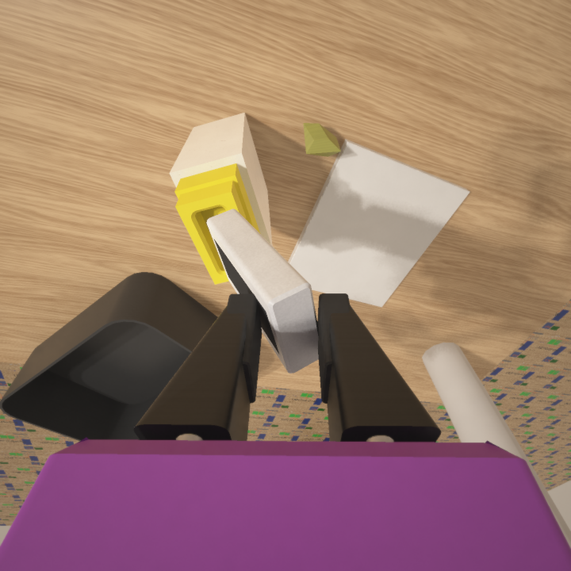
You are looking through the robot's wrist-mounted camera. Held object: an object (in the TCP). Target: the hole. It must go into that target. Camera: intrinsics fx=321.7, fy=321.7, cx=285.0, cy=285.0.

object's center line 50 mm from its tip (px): [279, 307]

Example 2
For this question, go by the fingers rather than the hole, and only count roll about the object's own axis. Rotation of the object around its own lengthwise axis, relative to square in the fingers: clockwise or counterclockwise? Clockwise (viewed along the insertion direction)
counterclockwise
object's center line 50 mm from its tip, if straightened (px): [225, 326]
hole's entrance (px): [222, 242]
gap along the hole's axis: 12 mm

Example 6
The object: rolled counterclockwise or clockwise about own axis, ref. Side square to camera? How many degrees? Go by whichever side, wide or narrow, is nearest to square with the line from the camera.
clockwise, 16.2 degrees

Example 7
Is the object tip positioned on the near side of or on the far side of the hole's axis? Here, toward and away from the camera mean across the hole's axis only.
near side

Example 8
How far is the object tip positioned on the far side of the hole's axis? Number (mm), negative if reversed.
-6

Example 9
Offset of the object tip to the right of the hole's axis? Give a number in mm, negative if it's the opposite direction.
5

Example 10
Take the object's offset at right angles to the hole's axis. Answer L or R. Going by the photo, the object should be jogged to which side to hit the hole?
L

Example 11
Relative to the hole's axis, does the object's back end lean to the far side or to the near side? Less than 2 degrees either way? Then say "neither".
near side

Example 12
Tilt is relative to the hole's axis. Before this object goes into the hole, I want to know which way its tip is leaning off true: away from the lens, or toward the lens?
Away from the lens
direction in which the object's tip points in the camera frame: [-0.45, -0.51, 0.73]
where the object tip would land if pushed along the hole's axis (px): [233, 233]
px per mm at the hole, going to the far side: 1.7
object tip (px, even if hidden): [232, 247]
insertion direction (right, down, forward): [-0.08, -0.64, 0.76]
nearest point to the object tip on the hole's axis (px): [220, 256]
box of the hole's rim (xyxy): [192, 206, 247, 273]

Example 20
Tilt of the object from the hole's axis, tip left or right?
left

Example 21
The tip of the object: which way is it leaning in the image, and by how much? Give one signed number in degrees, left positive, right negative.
20.9°

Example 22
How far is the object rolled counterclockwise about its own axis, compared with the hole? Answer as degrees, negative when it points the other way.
-3.2

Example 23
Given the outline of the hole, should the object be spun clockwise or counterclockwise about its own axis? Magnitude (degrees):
counterclockwise, 3.2 degrees
